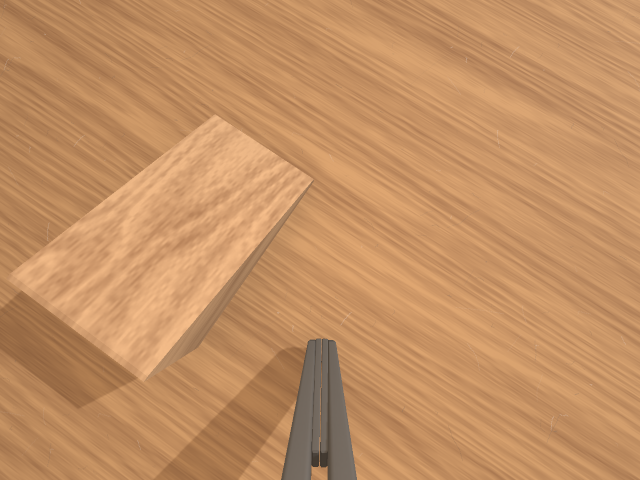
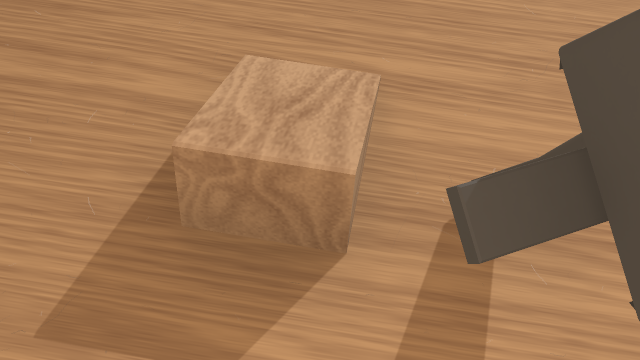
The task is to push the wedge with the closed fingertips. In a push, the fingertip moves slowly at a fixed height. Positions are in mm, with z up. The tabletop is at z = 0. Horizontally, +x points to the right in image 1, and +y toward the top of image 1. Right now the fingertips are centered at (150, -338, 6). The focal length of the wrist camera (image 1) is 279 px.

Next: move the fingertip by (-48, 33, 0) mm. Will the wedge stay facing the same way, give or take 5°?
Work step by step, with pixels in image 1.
The push goes from (321, 346) to (212, 268).
In image 1, it goes mostly left.
The center of mass is at (176, 249). Projected to the push's height, it's at (185, 250).
The push's line passes through the center of mass.
Pushing left, through the center of mass, slides it with almost no turn.
Answer: Yes.
